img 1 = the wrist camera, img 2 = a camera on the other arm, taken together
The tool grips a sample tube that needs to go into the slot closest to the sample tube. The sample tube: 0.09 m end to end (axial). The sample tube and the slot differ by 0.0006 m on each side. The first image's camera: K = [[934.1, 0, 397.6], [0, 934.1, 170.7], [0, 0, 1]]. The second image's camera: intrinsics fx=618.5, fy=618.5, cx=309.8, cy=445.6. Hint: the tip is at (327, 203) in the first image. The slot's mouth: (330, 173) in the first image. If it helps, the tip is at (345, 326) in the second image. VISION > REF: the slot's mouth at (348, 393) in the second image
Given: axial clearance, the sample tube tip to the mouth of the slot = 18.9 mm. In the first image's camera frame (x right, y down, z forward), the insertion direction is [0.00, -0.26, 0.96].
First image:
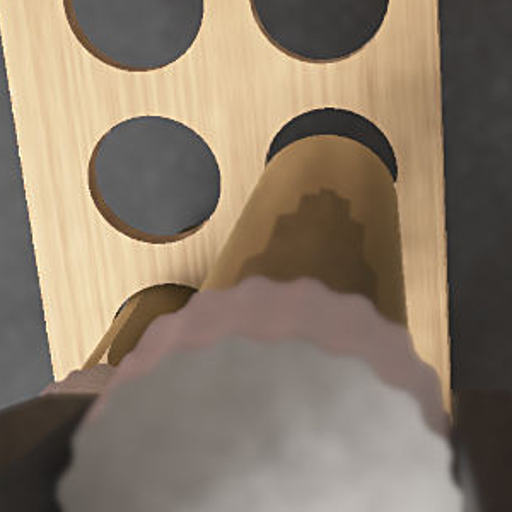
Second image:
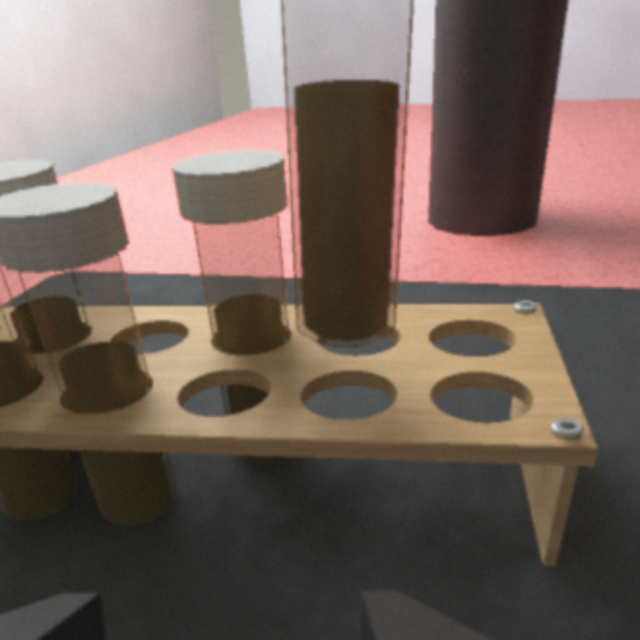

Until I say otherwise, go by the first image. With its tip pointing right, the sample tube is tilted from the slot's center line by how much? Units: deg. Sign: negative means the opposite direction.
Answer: -1

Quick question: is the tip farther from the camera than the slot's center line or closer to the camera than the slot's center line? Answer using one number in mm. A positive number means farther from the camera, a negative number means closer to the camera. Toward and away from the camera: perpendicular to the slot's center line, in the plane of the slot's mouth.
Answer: -0.2

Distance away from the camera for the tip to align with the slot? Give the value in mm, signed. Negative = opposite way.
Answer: 0.2

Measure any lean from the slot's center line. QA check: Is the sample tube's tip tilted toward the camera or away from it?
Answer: The tip is tilted 2° away from the camera.
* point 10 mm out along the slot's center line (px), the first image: (327, 188)
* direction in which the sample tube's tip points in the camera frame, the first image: [-0.02, -0.23, 0.97]
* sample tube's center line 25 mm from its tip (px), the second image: (346, 219)
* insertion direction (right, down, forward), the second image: [0.07, 0.81, 0.58]
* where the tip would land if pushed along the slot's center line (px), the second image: (348, 394)
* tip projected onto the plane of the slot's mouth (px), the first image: (334, 173)

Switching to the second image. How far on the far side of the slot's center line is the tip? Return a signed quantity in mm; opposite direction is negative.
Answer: -0.6

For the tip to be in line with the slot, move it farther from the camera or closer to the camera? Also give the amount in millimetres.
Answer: 0.6 mm farther

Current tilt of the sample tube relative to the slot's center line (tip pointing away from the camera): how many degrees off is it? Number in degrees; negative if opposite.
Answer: 1
